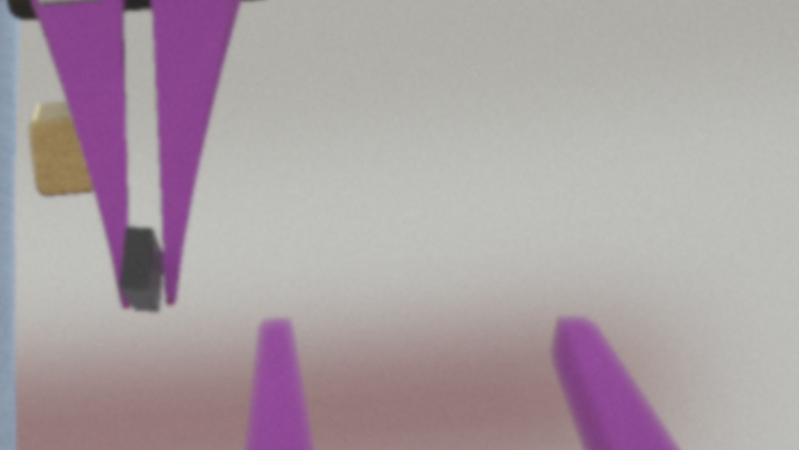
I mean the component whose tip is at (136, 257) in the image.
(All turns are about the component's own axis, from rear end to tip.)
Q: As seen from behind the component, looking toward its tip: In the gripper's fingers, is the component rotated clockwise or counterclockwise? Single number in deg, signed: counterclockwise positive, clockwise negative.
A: 9.0

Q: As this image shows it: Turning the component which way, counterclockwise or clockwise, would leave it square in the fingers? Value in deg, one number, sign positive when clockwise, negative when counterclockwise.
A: -9.0

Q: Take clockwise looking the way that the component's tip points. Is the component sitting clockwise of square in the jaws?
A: no
